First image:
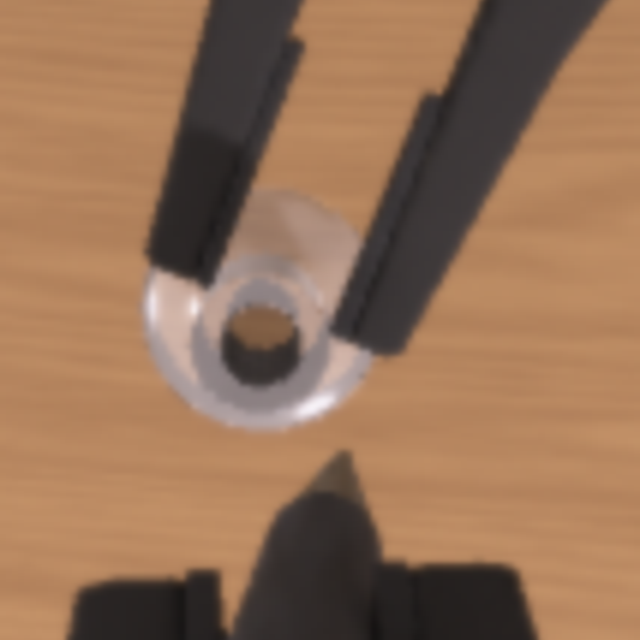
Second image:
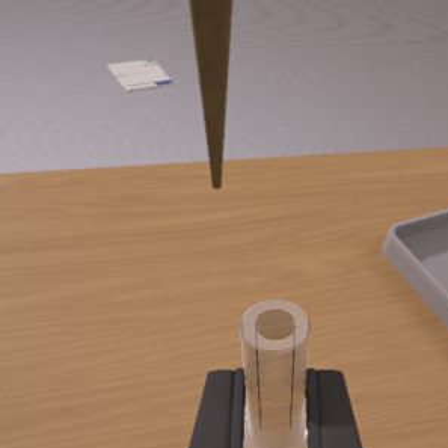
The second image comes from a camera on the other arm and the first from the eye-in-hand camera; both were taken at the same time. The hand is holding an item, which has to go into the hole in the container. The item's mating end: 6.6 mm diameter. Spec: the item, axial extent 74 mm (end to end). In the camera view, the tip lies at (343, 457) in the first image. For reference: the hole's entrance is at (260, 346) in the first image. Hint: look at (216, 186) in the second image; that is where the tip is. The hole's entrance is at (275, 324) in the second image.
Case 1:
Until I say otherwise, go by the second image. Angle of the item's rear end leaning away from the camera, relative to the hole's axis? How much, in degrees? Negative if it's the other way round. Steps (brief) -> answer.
If it were straight, the item would be seen about 56° from end-on
It's seen about 57° from end-on
Its rear end leans 57 - 56 = 1° away from the camera, so its tip points toward the camera
=> 1
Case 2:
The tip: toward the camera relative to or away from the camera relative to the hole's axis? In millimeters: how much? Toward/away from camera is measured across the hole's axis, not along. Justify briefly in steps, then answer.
Tip at (216, 186), hole at (275, 324)
Gap along the axis ≈ 25.8 mm
Pushed straight in, it lands at (229, 310)
Its miss has a component of 15.7 px away from the camera
Scale that way ≈ 4.13 px/mm
Offset = 15.7 / 4.13 = 3.8 mm
=> away, 3.8 mm
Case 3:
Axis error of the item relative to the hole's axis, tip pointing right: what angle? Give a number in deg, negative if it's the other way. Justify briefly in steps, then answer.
Tip at (216, 186)
20 mm back along its center line: (211, 27)
If it were straight, that would be at (200, 29)
The difference has a component of 11.3 px right
At about 9.01 px/mm, that's 11.3 / 9.01 = 1.3 mm
Its rear end leans asin(1.3 / 20) = 4° that way, so its tip points left
=> -4
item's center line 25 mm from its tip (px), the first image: (330, 516)
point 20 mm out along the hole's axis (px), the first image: (259, 371)
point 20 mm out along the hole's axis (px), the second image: (275, 234)
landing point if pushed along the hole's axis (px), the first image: (334, 413)
